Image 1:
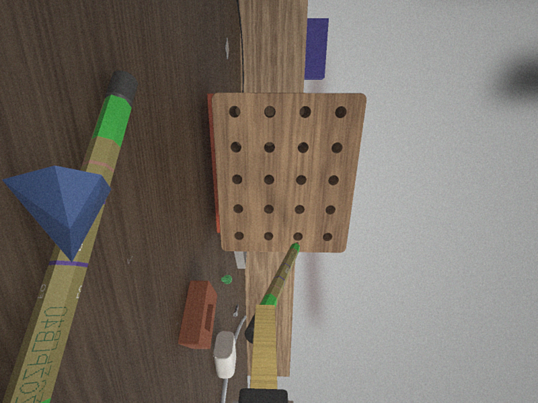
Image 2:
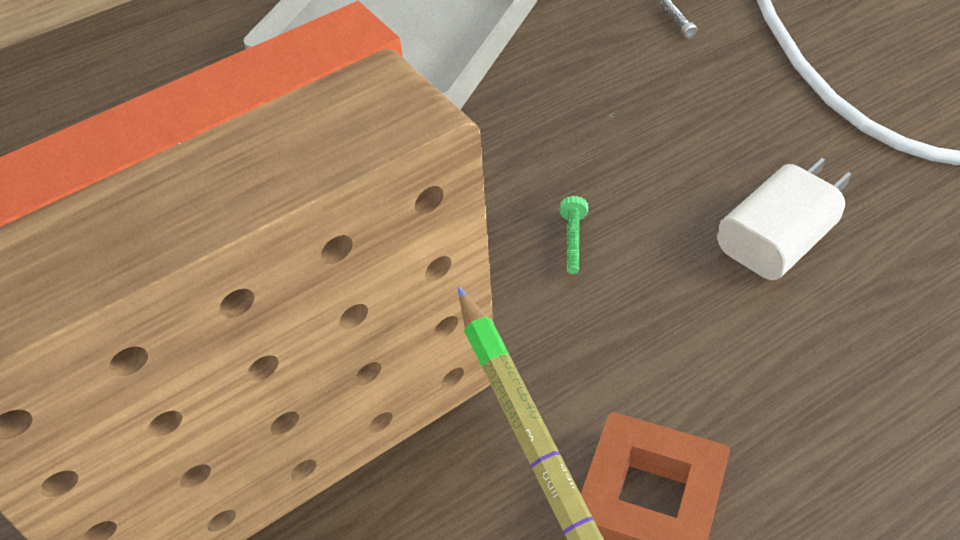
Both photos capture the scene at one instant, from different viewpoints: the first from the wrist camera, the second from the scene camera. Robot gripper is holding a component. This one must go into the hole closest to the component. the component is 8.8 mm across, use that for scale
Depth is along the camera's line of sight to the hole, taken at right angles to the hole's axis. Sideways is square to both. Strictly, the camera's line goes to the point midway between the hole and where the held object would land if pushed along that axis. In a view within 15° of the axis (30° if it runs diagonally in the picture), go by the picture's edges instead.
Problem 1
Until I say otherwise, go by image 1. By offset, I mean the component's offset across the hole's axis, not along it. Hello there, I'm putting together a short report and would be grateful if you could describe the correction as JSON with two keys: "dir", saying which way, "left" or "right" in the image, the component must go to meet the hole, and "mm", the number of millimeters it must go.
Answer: {"dir": "right", "mm": 1}
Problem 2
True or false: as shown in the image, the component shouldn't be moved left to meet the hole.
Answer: True
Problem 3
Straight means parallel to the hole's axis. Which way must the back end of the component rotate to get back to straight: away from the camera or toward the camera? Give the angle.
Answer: Away from the camera, 13°
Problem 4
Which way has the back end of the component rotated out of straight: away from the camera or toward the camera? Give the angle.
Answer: Toward the camera, 13°
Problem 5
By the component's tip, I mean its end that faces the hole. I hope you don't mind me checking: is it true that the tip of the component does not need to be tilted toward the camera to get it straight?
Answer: No
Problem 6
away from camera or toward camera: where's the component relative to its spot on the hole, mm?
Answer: away from camera, 1 mm
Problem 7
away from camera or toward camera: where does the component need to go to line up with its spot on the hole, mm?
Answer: toward camera, 1 mm
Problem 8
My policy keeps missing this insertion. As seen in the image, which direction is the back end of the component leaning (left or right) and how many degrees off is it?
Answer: Left, 14 degrees
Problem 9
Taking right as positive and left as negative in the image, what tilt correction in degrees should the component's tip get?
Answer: -14°
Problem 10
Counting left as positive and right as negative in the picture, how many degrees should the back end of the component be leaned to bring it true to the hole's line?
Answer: -14°
